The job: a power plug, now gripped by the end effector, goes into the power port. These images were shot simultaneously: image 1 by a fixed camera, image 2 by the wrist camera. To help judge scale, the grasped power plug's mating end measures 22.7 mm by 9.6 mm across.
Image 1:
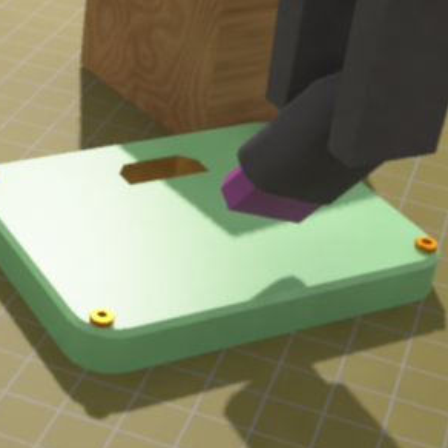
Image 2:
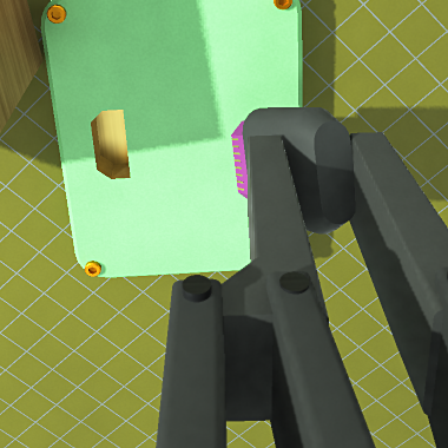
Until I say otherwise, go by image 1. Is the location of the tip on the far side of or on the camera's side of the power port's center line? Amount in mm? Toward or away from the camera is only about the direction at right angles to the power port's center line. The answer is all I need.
Camera's side, 33.0 mm
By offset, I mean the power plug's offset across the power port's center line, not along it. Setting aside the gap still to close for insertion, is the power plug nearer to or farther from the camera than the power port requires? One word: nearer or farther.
nearer
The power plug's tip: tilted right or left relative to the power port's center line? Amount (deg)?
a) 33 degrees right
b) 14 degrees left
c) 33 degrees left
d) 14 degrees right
c
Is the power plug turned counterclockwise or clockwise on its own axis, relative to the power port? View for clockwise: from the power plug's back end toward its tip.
Clockwise
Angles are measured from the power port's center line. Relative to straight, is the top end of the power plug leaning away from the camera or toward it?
It leans 11 degrees toward the camera.
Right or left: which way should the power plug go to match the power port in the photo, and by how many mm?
Left, 23.5 mm
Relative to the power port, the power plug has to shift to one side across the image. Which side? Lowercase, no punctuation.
left
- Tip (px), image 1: [257, 199]
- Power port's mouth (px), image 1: [160, 168]
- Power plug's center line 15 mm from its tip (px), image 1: [303, 161]
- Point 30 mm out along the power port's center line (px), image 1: [174, 60]
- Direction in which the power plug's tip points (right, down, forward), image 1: [-0.57, 0.56, 0.59]
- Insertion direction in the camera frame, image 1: [-0.07, 0.87, 0.48]
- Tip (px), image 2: [249, 160]
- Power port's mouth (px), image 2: [110, 145]
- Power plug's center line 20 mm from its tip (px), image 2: [288, 166]
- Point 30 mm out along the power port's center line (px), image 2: [96, 200]
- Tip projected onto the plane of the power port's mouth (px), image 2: [245, 137]
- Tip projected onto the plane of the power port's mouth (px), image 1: [247, 253]
